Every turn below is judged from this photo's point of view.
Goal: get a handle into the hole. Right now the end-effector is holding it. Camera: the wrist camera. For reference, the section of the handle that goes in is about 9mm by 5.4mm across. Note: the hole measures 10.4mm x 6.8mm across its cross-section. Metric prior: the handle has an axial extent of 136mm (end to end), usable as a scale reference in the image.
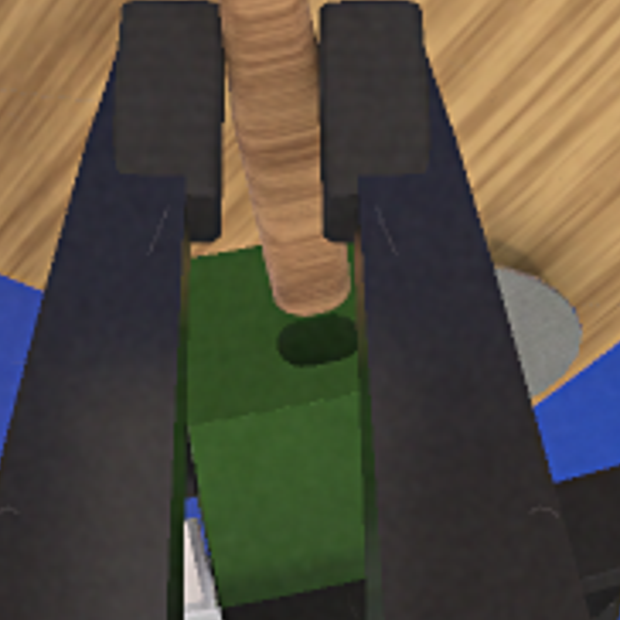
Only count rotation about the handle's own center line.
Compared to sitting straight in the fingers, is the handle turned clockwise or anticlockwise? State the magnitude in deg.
Anticlockwise, 12 degrees
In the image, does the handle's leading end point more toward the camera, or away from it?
Away
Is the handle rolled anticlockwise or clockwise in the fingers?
Anticlockwise
